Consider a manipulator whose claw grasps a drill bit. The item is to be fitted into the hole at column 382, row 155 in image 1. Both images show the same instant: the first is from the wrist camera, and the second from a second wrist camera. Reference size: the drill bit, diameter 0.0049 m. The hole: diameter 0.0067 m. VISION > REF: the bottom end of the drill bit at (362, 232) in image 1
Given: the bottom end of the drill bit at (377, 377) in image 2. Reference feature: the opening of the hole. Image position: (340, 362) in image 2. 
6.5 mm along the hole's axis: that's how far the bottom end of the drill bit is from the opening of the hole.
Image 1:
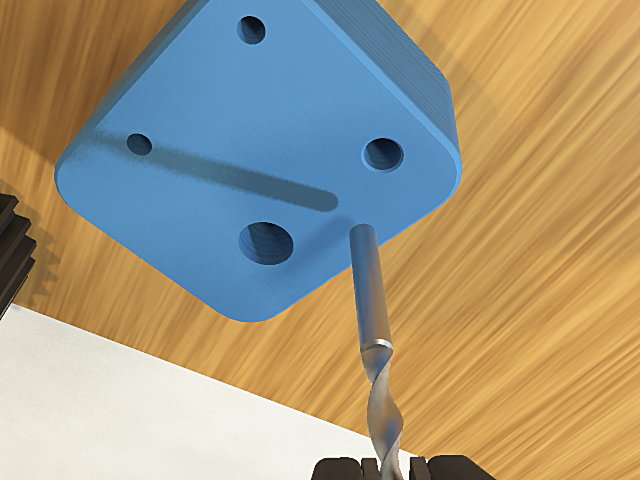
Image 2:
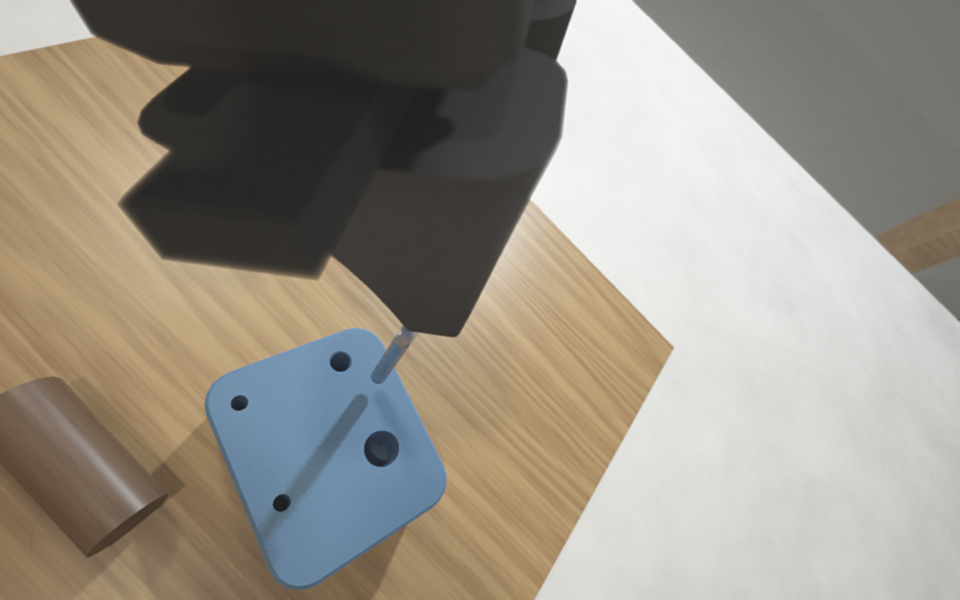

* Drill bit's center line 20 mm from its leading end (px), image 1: (371, 311)
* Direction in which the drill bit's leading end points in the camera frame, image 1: [-0.03, -0.63, 0.77]
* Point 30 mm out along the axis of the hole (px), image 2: (356, 329)
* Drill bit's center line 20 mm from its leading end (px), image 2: (395, 351)
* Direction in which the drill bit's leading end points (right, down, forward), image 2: [-0.43, 0.49, 0.76]
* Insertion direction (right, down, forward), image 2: [-0.41, 0.40, 0.82]
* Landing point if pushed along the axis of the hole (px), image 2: (373, 382)
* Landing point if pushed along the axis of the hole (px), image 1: (363, 211)
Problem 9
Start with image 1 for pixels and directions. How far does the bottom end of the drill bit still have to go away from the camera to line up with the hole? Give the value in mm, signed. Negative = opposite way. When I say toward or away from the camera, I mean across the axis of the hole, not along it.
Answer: -13
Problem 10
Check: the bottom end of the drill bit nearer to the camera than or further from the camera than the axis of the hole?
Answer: Further
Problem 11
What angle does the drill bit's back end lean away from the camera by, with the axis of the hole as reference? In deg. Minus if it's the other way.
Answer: -0.1
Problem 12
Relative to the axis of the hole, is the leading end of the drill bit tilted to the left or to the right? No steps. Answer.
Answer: Left
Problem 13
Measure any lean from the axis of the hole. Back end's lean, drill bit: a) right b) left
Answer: a
